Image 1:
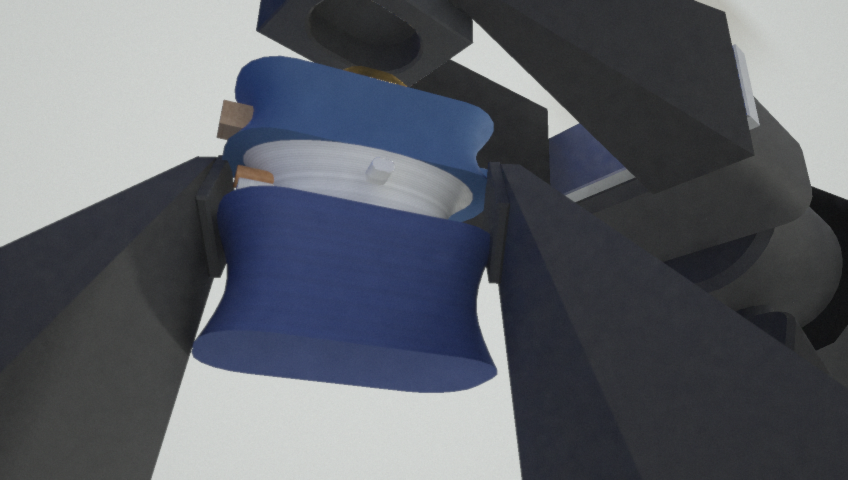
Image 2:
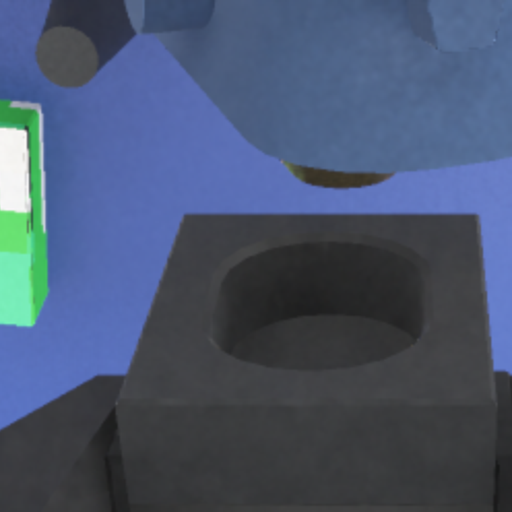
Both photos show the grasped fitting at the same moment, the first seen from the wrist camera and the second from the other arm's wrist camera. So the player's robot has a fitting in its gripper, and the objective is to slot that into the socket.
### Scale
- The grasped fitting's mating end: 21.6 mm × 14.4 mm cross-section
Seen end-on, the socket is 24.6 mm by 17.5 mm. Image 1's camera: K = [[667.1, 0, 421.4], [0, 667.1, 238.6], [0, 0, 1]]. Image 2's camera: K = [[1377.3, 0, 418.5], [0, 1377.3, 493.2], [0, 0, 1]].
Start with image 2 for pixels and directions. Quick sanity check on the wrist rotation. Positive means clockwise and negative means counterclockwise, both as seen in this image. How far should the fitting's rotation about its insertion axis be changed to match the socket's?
21.6°
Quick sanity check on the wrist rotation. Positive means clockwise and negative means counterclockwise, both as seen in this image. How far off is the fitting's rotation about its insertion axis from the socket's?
-21.6°
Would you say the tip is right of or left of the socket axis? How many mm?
1.7 mm right
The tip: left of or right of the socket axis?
Right
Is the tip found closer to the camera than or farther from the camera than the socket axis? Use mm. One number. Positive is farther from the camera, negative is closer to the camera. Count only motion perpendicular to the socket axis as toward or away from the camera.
-0.8
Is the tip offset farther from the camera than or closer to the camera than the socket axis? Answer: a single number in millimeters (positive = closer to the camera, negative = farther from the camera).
+0.8
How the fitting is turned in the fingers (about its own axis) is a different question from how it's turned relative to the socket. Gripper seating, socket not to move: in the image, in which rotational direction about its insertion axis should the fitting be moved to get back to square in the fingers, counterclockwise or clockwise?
Counterclockwise
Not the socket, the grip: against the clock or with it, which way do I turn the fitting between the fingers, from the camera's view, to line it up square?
against
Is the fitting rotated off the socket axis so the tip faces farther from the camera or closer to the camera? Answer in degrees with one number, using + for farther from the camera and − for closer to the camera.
-1.0
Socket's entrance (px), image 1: (365, 38)
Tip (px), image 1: (370, 82)
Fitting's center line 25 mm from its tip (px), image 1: (361, 192)
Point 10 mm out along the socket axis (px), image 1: (362, 77)
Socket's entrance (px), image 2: (320, 294)
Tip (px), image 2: (336, 161)
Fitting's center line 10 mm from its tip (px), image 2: (331, 31)
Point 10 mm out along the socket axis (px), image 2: (314, 180)
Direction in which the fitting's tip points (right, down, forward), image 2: [0.00, 0.84, 0.55]
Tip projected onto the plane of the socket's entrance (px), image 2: (340, 298)
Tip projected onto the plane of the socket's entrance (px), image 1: (373, 35)
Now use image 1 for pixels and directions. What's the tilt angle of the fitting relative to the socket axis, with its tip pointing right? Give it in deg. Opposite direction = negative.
+0.8
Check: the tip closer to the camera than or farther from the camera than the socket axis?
Closer
